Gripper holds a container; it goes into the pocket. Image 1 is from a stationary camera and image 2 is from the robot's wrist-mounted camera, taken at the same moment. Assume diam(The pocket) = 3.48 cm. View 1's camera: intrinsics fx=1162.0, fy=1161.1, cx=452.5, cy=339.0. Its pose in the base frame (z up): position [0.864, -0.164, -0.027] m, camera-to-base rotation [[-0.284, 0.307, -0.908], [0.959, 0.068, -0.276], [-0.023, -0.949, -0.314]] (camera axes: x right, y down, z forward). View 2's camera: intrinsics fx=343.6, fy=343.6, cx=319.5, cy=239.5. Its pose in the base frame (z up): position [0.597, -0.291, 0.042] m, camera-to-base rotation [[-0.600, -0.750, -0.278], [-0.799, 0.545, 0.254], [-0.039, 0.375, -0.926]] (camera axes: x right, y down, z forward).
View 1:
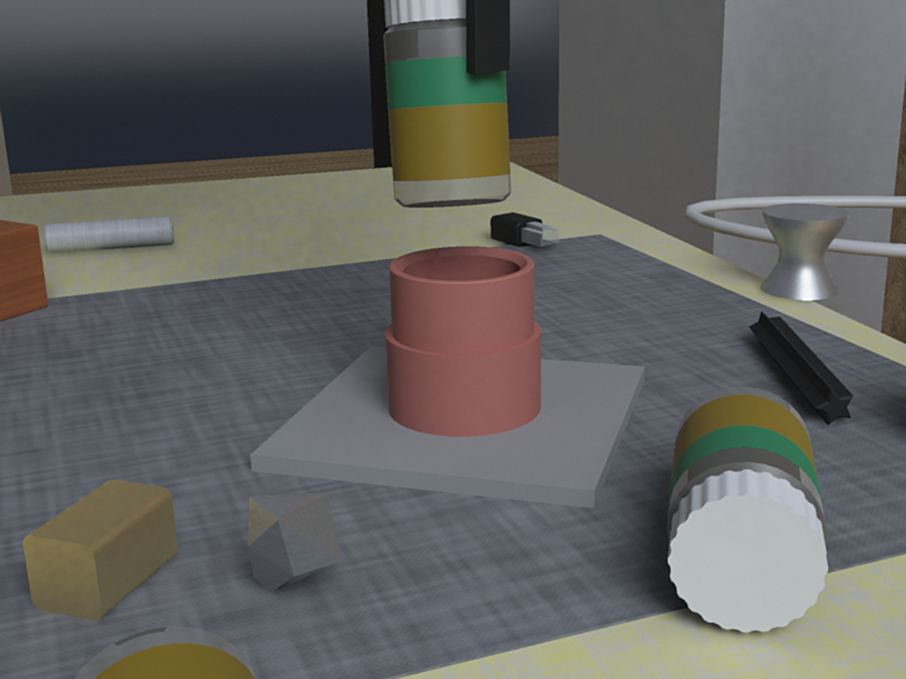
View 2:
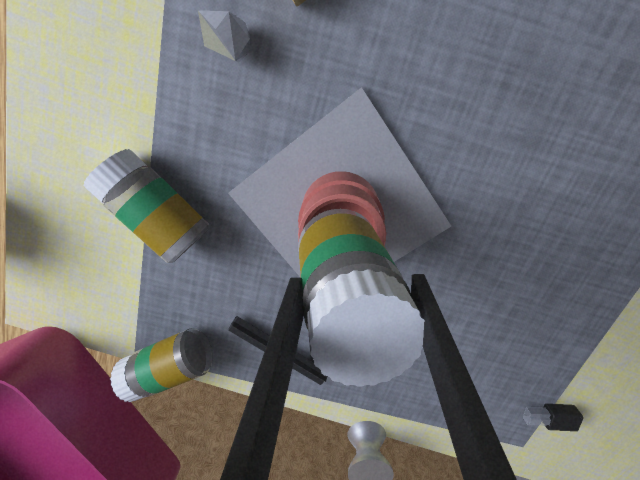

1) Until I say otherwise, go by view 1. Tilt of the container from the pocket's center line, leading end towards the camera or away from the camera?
towards

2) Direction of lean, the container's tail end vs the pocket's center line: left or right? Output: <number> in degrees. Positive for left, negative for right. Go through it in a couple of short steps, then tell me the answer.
Leading end at [453, 203]
50 mm back along its center line: [442, 22]
If it were straight, that would be at [449, 22]
The difference has a component of 6.3 px left
At about 3.64 px/mm, that's 6.3 / 3.64 = 1.7 mm
Its tail end leans asin(1.7 / 50) = 2° that way, so its leading end points right
=> 2

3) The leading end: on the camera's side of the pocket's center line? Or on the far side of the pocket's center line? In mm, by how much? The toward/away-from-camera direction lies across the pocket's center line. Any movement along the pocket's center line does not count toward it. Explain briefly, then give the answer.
View 1: leading end at [453, 203], pocket at [461, 263]
View 2: leading end at [337, 243], pocket at [342, 237]
Let g be the gap along the axis, d the offset away from view 1's camera, and s the offset to the right in view 1
s ≈ -2.0 mm
In view 1 it looks 17.1 mm out along the axis: 0.97 g + 0.25 d = 17.1
In view 2 it looks -2.2 mm across the axis (right is positive): 0.76 d - 0.65 s = -2.2
Solving: g = 18.8 mm, d = -4.6 mm
=> 4.6 mm to the camera's side

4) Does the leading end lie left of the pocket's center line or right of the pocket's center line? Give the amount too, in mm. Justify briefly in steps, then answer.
Leading end at [453, 203], pocket at [461, 263]
Gap along the axis ≈ 18.9 mm
Pushed straight in, it lands at [454, 267]
Its miss has a component of 6.8 px left
Scale that way ≈ 3.42 px/mm
Offset = 6.8 / 3.42 = 2.0 mm
=> 2.0 mm left

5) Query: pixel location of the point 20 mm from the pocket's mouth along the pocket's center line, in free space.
[460, 196]

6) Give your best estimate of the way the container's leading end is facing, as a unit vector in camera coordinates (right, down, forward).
[0.06, 0.98, 0.18]

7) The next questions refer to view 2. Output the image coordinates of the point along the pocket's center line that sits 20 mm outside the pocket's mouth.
[342, 254]

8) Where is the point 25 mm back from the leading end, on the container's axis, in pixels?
[346, 273]

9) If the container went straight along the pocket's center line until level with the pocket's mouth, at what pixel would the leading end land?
[336, 228]

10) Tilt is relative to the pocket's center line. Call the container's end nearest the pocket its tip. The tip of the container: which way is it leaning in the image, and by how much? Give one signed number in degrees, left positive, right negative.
7°
